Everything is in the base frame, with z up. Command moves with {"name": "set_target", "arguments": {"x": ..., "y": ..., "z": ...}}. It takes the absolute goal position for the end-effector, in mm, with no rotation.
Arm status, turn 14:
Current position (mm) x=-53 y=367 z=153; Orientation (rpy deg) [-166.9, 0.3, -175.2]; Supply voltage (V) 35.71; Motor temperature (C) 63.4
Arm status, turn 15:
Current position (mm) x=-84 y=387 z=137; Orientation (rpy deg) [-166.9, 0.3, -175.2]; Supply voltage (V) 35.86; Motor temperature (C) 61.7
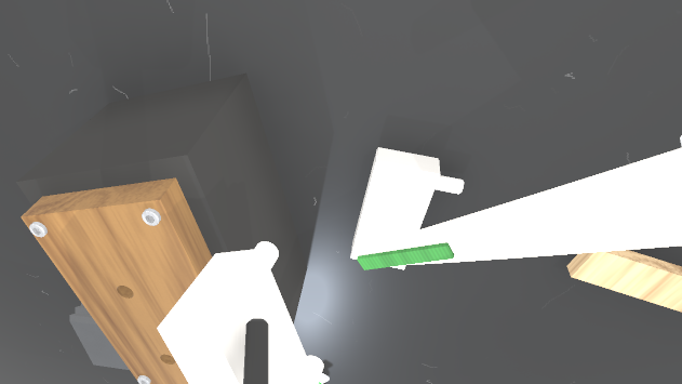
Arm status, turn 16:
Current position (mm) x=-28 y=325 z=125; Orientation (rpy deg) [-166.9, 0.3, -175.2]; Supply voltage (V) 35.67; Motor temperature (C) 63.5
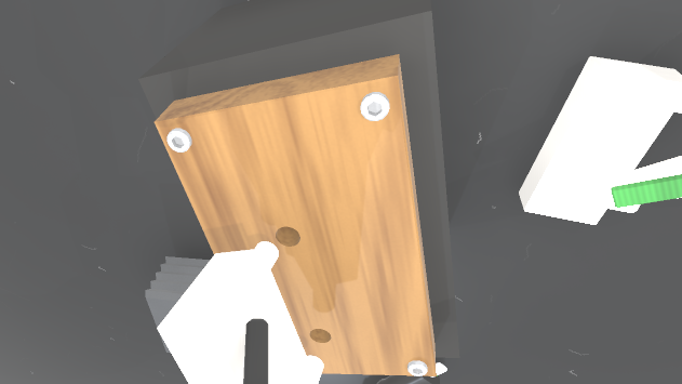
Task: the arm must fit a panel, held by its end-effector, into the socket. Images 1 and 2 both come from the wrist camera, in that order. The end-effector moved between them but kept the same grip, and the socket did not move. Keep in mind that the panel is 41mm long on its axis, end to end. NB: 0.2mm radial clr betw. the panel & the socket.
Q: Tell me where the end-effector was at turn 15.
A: x=-84 y=387 z=137
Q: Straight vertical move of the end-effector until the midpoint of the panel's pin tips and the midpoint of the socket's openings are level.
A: {"name": "set_target", "arguments": {"x": -28, "y": 325, "z": 117}}
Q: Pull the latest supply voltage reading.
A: 35.67 V
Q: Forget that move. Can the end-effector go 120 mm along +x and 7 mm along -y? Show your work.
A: Now at x=-28 y=325 z=125
Move by x=120 y=-7 z=0
x: -28 + 120 = 92
y: 325 - 7 = 318
z: 125 + 0 = 125
Final answer: {"name": "set_target", "arguments": {"x": 92, "y": 318, "z": 125}}
